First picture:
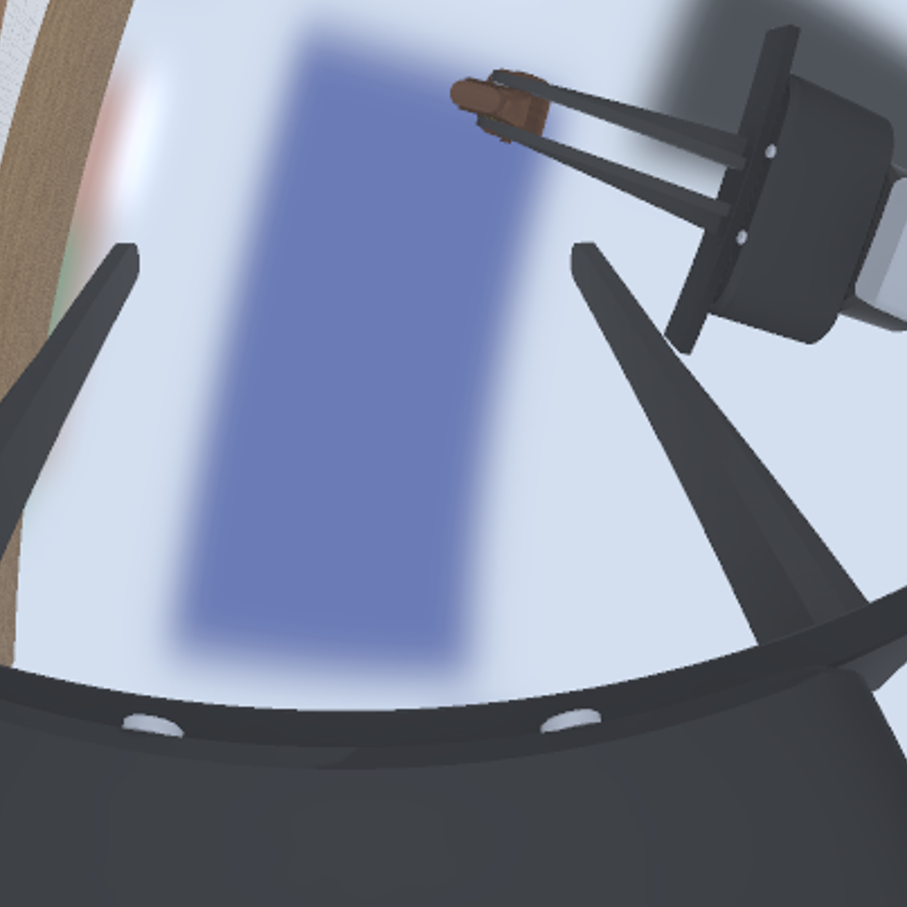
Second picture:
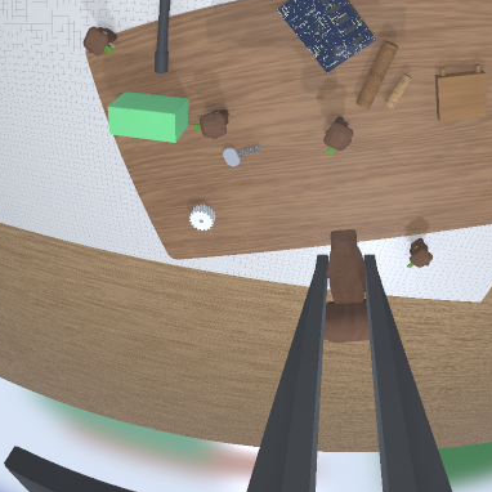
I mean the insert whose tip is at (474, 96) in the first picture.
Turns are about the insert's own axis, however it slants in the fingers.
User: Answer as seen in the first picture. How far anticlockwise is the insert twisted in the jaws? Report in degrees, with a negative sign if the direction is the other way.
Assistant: 3
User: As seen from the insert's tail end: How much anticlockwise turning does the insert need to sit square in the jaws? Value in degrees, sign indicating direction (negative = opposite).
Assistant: 3
